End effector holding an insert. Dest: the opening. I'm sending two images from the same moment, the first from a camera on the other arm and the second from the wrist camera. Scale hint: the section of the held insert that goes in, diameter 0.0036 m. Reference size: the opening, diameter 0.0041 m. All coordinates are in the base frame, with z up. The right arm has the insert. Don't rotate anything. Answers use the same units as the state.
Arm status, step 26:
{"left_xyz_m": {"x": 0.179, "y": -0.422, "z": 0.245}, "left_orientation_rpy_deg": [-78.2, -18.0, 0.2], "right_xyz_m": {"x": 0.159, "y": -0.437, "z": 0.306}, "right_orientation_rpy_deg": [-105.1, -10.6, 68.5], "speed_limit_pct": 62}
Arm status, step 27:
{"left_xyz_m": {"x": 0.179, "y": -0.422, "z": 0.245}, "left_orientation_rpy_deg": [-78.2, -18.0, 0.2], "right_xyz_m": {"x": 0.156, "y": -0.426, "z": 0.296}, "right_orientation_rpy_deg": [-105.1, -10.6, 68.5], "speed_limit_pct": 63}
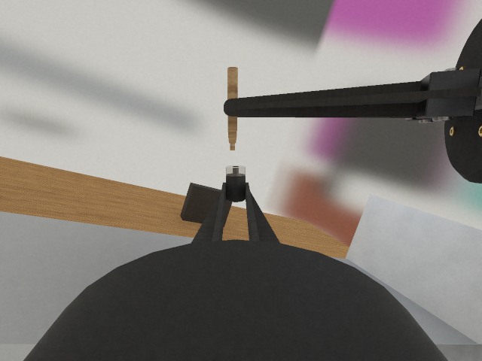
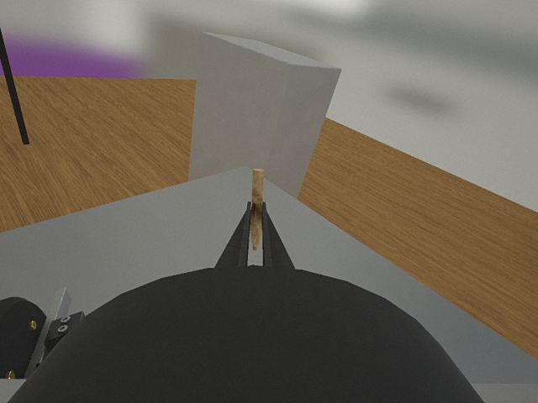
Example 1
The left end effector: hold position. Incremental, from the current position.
{"x": 0.000, "y": 0.000, "z": 0.000}
